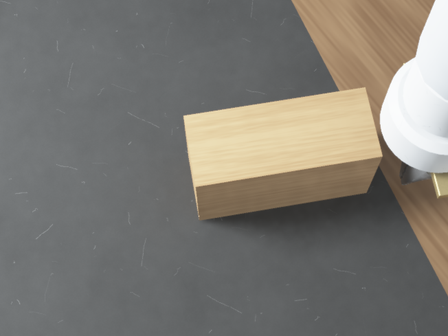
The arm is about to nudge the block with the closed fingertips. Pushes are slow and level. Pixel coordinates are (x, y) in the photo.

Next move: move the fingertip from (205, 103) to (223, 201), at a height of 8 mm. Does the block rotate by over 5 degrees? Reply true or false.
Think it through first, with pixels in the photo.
In the photo, it goes mostly down.
The center of mass is at (279, 156). Projected to the push's height, it's at (277, 170).
The push's line passes left of the center of mass.
Pushing down, left of the center of mass, turns it counterclockwise.
Answer: true
